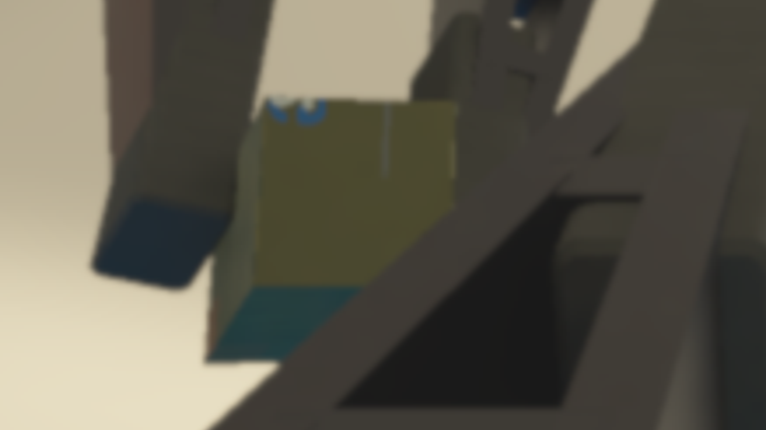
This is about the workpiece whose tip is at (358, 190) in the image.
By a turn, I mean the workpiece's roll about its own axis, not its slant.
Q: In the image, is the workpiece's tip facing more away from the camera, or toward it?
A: Toward
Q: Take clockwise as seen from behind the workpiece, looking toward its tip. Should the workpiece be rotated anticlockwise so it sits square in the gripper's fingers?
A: Yes
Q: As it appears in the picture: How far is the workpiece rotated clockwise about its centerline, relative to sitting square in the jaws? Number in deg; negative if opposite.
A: -11
